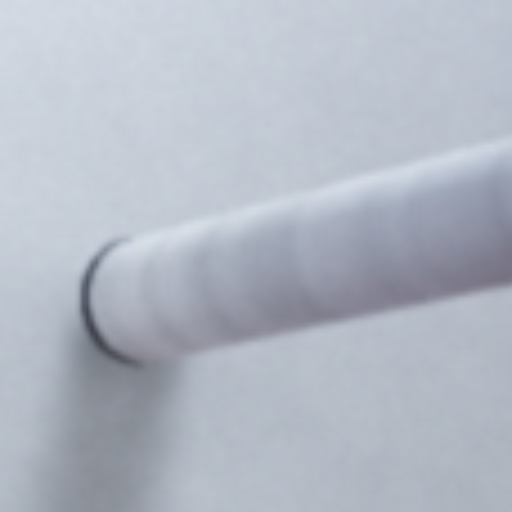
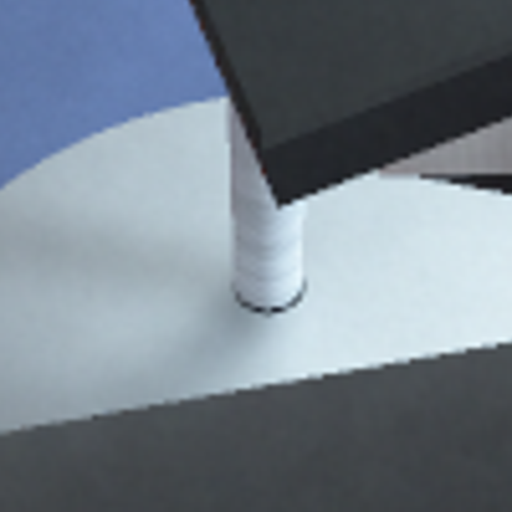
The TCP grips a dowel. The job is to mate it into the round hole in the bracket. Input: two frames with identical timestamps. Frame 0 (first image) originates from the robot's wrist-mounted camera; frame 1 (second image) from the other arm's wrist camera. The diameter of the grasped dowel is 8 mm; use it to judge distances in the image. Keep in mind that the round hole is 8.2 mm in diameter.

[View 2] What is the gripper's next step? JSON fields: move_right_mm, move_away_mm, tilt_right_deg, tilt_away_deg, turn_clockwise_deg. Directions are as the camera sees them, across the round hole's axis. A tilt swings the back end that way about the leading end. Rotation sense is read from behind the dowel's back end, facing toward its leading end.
{"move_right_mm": 0.1, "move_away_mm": 0.0, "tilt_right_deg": 0, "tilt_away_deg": 0, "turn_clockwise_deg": 0}
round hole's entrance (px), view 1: x=138, y=301
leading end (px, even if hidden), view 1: x=139, y=302
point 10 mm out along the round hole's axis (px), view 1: x=241, y=276
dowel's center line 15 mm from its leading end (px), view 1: x=299, y=263
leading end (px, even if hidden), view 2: x=268, y=285
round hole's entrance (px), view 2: x=269, y=286
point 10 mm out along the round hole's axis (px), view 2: x=268, y=230
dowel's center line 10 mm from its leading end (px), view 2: x=267, y=229
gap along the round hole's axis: 0.2 mm
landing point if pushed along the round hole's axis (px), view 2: x=268, y=285
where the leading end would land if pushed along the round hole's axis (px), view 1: x=138, y=302
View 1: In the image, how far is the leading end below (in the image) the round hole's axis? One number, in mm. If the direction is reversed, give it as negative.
0.1
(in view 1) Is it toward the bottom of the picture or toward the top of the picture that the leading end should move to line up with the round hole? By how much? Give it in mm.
0.1 mm up
